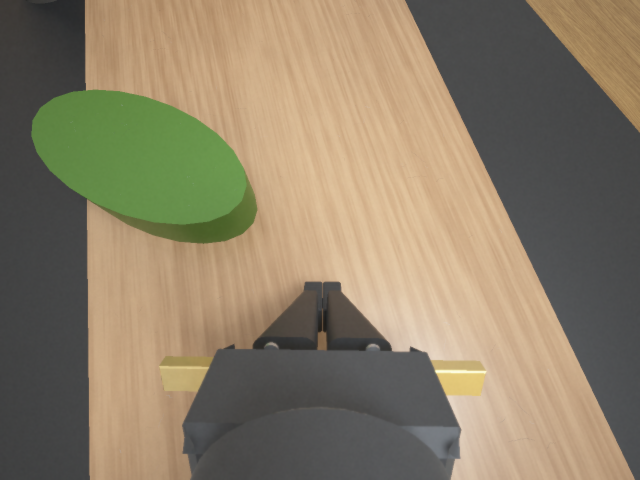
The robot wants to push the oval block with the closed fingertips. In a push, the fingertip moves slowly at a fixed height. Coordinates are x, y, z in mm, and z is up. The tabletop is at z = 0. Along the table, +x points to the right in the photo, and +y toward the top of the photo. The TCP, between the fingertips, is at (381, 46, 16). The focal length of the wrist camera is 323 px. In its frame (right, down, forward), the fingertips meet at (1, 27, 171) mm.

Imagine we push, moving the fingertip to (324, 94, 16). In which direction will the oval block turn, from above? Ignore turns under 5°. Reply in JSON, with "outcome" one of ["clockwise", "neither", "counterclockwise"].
{"outcome": "neither"}

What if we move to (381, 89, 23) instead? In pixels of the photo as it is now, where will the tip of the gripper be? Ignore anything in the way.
(322, 211)

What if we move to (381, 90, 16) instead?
(322, 215)

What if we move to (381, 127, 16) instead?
(322, 159)
